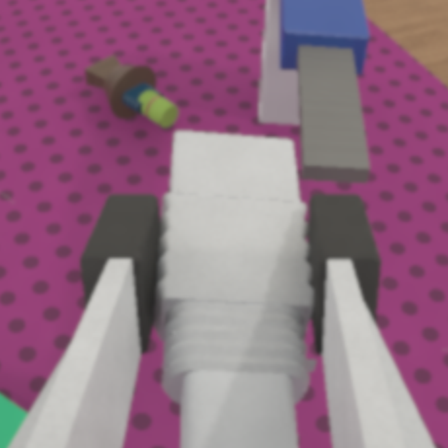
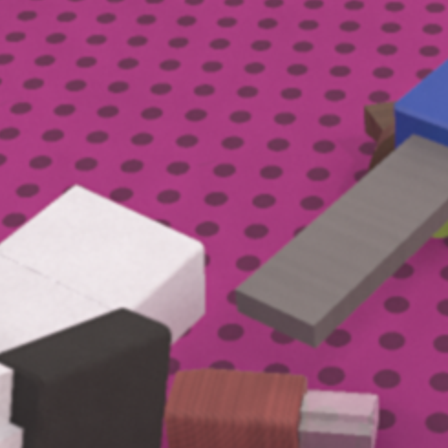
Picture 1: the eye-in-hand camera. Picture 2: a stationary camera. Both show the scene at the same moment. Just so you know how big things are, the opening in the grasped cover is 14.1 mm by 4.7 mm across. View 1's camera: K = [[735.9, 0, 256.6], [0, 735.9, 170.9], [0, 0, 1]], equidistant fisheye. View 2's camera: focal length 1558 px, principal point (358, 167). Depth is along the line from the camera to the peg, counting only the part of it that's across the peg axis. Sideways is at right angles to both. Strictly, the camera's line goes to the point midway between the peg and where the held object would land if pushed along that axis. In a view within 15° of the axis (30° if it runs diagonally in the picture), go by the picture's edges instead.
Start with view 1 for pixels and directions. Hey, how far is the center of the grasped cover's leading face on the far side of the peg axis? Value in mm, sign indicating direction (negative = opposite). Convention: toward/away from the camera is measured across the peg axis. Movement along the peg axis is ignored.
-7
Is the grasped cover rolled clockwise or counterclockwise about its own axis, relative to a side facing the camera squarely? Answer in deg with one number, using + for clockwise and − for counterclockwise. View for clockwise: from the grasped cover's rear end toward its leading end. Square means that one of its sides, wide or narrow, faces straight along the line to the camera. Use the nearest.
7
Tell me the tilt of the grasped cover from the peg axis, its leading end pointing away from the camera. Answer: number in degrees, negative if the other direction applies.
1
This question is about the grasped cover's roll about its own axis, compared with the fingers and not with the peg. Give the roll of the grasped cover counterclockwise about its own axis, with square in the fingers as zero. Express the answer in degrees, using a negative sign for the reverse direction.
-8
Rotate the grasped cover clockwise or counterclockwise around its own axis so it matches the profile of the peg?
counterclockwise
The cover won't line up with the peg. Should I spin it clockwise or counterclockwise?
Spin it 4° counterclockwise.
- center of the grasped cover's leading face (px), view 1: (230, 160)
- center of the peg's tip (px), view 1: (335, 174)
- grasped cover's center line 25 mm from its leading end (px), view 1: (232, 255)
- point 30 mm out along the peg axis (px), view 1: (345, 289)
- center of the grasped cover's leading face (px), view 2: (140, 249)
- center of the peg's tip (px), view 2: (274, 318)
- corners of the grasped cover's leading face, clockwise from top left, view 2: (74, 182), (205, 243), (206, 315), (80, 254)
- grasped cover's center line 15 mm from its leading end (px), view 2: (70, 308)
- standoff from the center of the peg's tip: 3 mm
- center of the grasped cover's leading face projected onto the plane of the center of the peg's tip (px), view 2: (152, 239)
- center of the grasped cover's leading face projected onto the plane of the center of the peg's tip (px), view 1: (231, 151)
